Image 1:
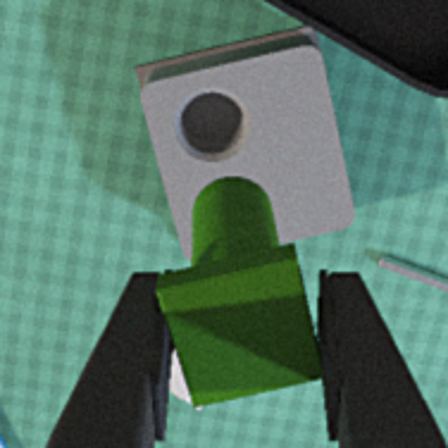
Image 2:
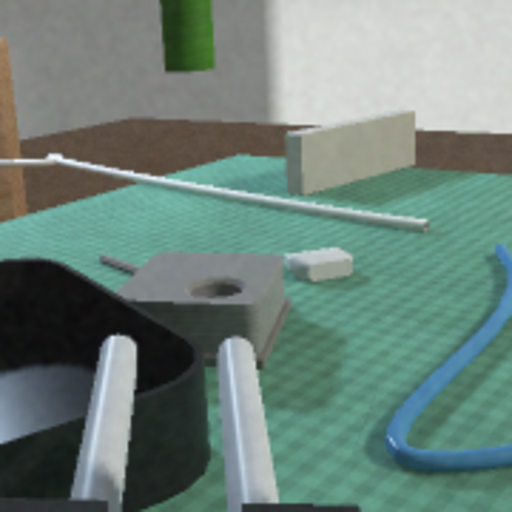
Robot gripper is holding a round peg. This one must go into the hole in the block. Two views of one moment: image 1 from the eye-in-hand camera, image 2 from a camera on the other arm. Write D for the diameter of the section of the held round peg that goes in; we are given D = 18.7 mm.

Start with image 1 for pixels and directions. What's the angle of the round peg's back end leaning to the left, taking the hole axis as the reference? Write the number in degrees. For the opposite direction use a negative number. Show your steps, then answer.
Tip at (232, 214)
50 mm back along its center line: (241, 312)
If it were straight, that would be at (241, 312)
The difference has a component of 0.0 px to the right
At about 5.49 px/mm, that's 0.0 / 5.49 = 0.0 mm
Its back end leans asin(0.0 / 50) = 0° that way
=> 0
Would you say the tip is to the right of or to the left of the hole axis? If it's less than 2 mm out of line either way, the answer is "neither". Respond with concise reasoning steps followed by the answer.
Tip at (232, 214), hole at (212, 125)
Gap along the axis ≈ 85.1 mm
Pushed straight in, it lands at (224, 117)
Its miss has a component of 12.4 px to the right
Scale that way ≈ 3.15 px/mm
Offset = 12.4 / 3.15 = 3.9 mm
=> Right
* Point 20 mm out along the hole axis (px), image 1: (212, 143)
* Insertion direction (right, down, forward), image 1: [-0.08, -0.33, 0.94]
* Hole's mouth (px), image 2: (215, 287)
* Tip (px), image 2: (190, 70)
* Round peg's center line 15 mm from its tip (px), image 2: (187, 28)
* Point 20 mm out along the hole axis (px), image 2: (212, 238)
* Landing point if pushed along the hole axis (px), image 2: (204, 288)
